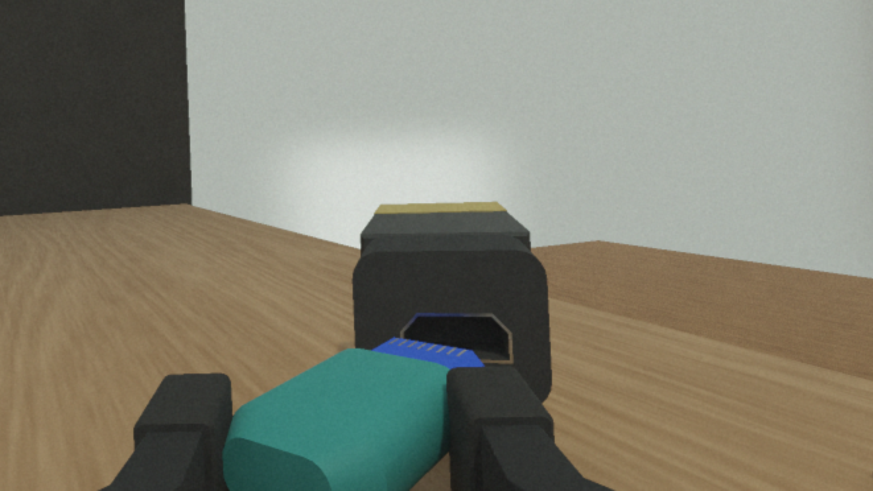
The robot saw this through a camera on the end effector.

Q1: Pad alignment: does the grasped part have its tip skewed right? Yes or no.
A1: yes
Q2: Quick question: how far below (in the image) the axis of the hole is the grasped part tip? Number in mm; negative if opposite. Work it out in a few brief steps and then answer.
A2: Tip at [433, 367], hole at [455, 337]
Gap along the axis ≈ 26.0 mm
Pushed straight in, it lands at [432, 329]
Its miss has a component of 7.2 px toward the top of the picture
Scale that way ≈ 4.73 px/mm
Offset = 7.2 / 4.73 = 1.5 mm
Answer: -1.5
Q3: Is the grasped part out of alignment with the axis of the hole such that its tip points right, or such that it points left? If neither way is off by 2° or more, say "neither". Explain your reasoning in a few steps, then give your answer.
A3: Tip at [433, 367]
30 mm back along its center line: [342, 433]
If it were straight, that would be at [435, 437]
The difference has a component of 94.4 px left
At about 7.3 px/mm, that's 94.4 / 7.3 = 12.9 mm
Its back end leans asin(12.9 / 30) = 25° that way, so its tip points right
Answer: right
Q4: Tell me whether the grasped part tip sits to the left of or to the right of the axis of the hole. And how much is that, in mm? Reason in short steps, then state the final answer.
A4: Tip at [433, 367], hole at [455, 337]
Gap along the axis ≈ 26.0 mm
Pushed straight in, it lands at [432, 329]
Its miss has a component of 23.2 px left
Scale that way ≈ 4.84 px/mm
Offset = 23.2 / 4.84 = 4.8 mm
Answer: 4.8 mm left
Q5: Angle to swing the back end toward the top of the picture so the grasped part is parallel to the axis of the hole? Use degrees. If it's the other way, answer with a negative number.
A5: +3
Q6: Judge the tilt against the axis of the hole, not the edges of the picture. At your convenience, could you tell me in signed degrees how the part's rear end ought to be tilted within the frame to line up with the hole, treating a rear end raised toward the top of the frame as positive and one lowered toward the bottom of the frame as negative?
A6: +3°
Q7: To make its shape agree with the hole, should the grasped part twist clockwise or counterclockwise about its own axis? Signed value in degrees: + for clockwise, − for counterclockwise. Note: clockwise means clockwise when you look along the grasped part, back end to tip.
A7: -1
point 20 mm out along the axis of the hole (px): [459, 367]
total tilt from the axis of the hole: 26°
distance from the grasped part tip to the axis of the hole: 5.0 mm
